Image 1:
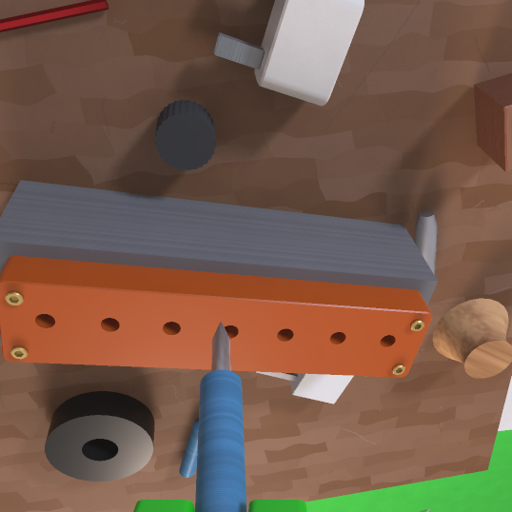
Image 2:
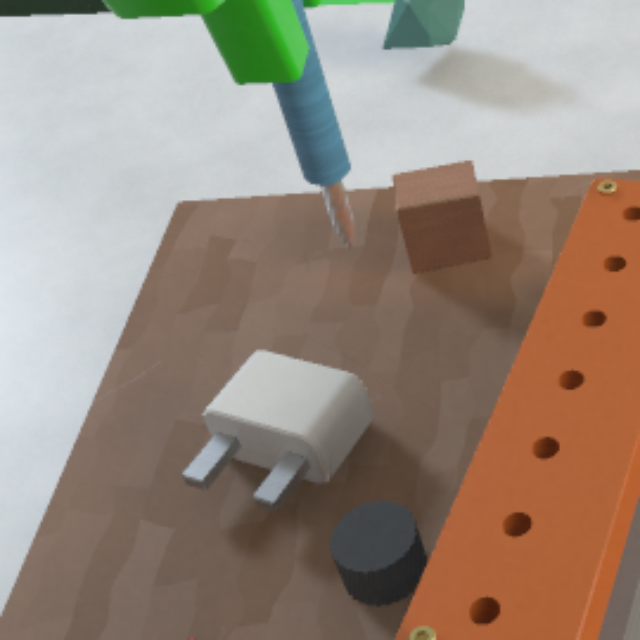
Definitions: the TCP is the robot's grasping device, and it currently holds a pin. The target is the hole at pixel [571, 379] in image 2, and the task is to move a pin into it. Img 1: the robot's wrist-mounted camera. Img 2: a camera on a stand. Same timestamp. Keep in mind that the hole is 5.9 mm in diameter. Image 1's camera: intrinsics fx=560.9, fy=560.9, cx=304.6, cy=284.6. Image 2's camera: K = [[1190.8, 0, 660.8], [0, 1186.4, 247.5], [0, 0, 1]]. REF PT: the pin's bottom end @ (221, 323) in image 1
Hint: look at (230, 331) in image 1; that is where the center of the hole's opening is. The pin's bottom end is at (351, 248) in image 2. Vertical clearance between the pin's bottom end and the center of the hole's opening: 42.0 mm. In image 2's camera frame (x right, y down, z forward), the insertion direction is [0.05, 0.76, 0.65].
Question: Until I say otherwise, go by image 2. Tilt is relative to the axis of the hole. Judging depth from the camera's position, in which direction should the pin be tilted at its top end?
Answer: Away from the camera's position

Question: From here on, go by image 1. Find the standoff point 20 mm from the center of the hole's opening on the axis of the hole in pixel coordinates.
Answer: (233, 373)

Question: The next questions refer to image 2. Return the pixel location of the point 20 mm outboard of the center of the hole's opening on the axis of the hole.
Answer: (561, 315)

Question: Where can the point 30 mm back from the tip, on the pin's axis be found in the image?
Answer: (313, 128)

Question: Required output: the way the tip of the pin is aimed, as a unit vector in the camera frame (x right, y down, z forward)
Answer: [0.05, 0.73, 0.69]

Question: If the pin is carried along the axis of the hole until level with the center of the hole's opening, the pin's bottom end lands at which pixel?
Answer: (394, 391)

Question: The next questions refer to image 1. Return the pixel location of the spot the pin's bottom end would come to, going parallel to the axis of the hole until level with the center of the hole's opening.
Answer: (214, 234)
